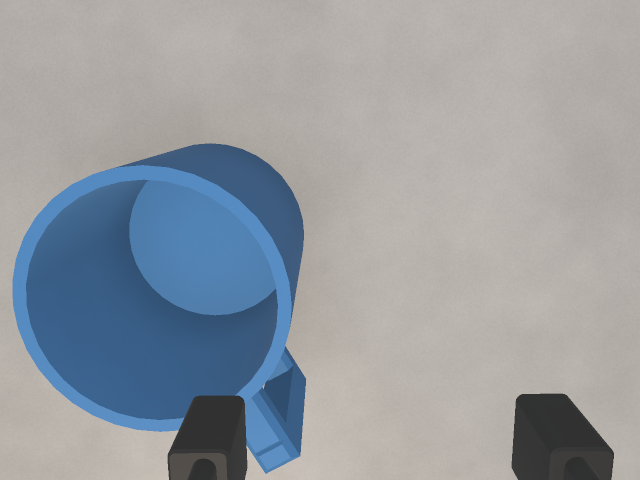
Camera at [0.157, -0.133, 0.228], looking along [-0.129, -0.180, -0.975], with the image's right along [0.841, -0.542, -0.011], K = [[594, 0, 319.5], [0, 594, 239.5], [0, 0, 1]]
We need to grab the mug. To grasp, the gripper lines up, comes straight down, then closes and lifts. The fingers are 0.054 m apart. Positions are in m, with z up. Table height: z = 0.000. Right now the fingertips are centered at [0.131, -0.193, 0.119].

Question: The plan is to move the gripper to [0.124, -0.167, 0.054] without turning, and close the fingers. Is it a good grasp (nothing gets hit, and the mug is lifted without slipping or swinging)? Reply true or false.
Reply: true
